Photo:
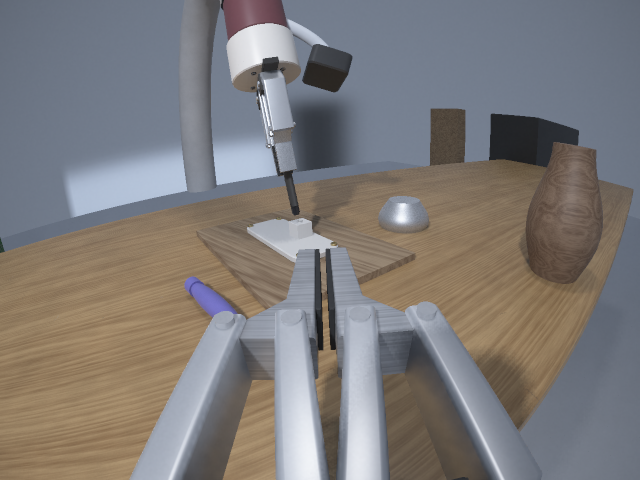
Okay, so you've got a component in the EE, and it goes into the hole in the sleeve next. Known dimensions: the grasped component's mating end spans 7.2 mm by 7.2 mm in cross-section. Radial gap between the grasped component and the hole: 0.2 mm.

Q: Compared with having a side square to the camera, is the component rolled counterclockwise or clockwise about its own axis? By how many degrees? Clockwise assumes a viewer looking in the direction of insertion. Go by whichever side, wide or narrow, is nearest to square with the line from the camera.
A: Unclear from this view: somewhere between 16.0° counterclockwise and 76.0° counterclockwise. A closer look or another angle would help.

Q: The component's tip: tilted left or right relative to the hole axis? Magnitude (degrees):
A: Right, 8.6°

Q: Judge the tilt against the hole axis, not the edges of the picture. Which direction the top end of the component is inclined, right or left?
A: It is inclined to the left.

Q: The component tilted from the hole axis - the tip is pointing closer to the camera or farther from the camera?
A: Closer

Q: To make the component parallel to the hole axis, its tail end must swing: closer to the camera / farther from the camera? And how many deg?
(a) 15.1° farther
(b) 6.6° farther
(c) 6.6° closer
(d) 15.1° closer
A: d

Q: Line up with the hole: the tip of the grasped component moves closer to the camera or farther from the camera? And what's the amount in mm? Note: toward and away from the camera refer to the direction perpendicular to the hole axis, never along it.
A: Hard to tell from this view: probably between 7.0 mm closer and 6.0 mm farther. I'd look again from closer, or from another side.

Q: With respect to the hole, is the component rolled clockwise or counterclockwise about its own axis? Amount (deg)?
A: Unclear from this view: probably between 30.0° clockwise and 29.0° counterclockwise. A closer look or another angle would help.

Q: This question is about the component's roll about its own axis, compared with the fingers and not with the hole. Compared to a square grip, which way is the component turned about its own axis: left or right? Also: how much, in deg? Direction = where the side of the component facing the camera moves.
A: Can't tell exactly from this view: probably between 6.0° right and 66.0° right. I'd look again from closer, or from another side.

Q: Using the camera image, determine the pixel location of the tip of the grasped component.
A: (296, 215)

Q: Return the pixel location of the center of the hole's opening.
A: (300, 221)

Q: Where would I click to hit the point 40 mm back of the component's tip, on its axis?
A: (287, 172)

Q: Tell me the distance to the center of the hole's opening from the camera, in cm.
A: 28.4 cm

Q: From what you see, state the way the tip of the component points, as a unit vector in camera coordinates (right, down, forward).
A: [0.21, 0.97, 0.12]

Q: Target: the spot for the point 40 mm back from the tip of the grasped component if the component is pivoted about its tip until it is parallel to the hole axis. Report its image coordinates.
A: (293, 172)

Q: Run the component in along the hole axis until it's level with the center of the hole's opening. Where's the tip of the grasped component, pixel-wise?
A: (297, 220)
